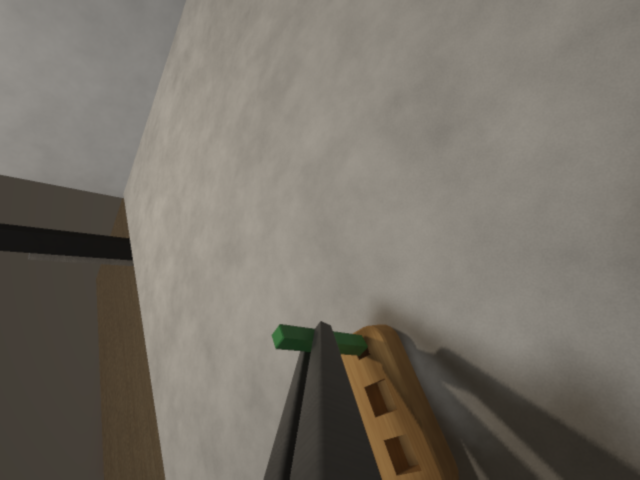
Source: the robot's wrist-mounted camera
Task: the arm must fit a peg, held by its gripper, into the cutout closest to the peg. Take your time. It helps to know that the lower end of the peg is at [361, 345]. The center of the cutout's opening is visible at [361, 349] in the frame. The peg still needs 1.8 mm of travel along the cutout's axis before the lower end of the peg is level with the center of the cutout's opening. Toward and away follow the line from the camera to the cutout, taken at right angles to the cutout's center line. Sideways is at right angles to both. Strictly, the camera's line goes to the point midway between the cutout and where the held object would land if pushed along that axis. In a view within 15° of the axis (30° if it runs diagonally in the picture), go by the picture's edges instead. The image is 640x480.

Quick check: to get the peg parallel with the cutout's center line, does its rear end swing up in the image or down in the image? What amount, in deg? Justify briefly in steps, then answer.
Tip at [361, 345]
50 mm back along its center line: [290, 337]
If it were straight, that would be at [294, 356]
The difference has a component of 19.6 px up in the image
At about 2.22 px/mm, that's 19.6 / 2.22 = 8.8 mm
Its rear end leans asin(8.8 / 50) = 10° that way, so its tip points down in the image
Answer: 10° down
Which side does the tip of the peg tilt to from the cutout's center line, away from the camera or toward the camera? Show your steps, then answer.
Tip at [361, 345]
50 mm back along its center line: [290, 337]
If it were straight, that would be at [294, 356]
The difference has a component of 3.0 px away from the camera
At about 1.34 px/mm, that's 3.0 / 1.34 = 2.2 mm
Its rear end leans asin(2.2 / 50) = 3° that way, so its tip points toward the camera
Answer: toward
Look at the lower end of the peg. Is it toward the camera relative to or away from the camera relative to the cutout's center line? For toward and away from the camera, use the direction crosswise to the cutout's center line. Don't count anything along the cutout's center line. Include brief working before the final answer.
Tip at [361, 345], cutout at [361, 349]
Gap along the axis ≈ 1.8 mm
Pushed straight in, it lands at [363, 345]
Its miss has a component of 2.9 px toward the camera
Scale that way ≈ 1.34 px/mm
Offset = 2.9 / 1.34 = 2.2 mm
Answer: toward
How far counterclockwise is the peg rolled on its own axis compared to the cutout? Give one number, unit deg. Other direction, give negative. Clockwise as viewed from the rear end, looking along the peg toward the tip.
17
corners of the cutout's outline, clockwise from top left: [352, 344], [363, 338], [370, 354], [358, 360]
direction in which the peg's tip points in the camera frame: [0.76, 0.27, 0.58]
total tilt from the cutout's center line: 10°
